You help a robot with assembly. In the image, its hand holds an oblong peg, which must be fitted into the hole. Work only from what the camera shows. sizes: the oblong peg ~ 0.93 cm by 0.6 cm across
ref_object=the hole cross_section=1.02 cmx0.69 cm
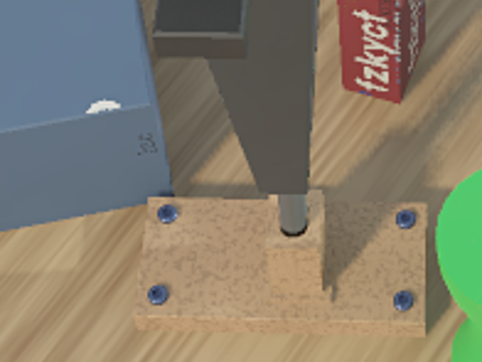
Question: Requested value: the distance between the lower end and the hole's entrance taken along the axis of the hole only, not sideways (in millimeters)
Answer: 2 mm
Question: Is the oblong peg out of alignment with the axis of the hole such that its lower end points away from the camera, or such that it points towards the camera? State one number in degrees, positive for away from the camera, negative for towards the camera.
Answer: 0
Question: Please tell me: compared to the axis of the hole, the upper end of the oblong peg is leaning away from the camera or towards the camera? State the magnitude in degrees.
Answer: 0°
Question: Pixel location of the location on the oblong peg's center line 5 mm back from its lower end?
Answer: (292, 204)
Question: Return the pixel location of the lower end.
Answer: (293, 215)
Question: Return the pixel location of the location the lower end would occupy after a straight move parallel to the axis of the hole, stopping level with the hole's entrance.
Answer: (294, 218)
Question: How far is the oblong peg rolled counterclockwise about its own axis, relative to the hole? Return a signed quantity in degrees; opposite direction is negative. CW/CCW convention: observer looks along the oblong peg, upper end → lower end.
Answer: 0
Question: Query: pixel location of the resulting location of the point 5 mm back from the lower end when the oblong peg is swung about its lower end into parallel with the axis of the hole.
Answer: (292, 204)
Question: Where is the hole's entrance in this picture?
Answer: (294, 218)
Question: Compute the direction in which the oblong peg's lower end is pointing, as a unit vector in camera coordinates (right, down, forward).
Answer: [0.01, 0.54, 0.84]
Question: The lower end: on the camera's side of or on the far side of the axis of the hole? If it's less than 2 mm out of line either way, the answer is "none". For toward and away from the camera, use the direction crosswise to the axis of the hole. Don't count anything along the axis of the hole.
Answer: none
